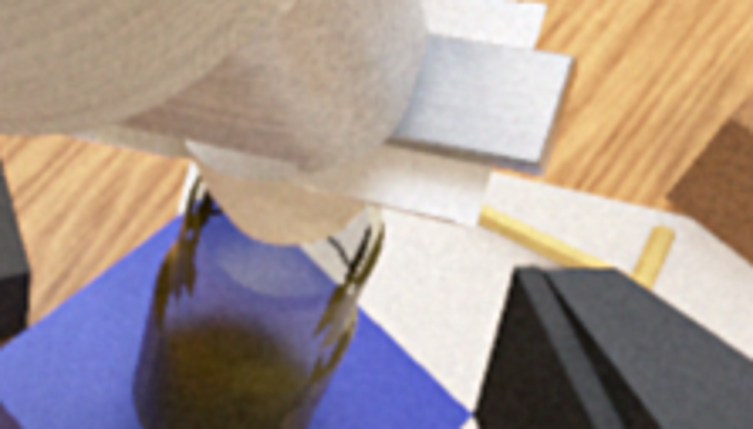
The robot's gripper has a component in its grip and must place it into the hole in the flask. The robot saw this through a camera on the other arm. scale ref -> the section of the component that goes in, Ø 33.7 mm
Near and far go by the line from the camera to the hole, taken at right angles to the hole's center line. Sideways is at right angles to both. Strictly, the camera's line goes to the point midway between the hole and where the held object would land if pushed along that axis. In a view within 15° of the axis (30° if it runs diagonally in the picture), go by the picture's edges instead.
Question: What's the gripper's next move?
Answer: Swing the component's back end 19.5° right and 2.5° to the near side, pivoting on its bottom. Move the component 1 mm to the far side. Then push it straight in.
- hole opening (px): [284, 220]
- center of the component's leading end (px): [296, 186]
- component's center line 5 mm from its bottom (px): [292, 169]
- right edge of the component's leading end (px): [369, 196]
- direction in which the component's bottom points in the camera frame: [0.29, 0.57, 0.77]
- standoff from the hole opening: 15 mm
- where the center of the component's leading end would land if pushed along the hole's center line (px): [282, 224]
